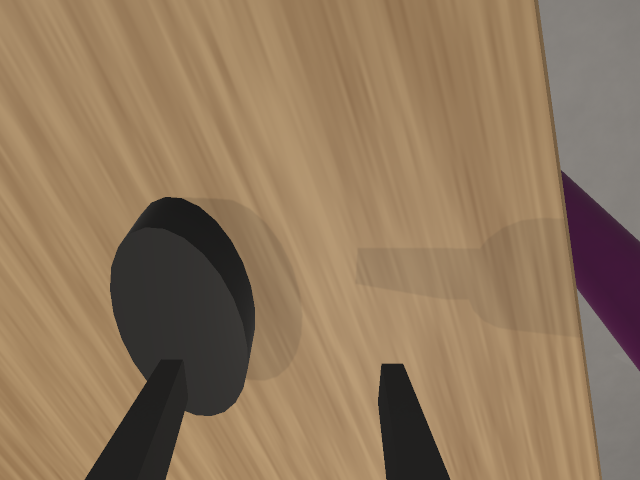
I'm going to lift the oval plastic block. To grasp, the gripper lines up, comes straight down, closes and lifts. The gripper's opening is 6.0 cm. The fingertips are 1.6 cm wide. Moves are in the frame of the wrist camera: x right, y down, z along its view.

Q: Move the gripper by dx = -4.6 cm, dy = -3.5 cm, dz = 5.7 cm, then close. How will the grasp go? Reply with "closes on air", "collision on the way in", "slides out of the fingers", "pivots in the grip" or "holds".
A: holds

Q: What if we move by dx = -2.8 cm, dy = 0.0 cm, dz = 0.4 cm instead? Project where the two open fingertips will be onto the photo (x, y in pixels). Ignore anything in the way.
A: [100, 375] and [289, 378]

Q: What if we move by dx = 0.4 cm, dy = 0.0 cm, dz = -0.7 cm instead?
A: [194, 384] and [396, 388]
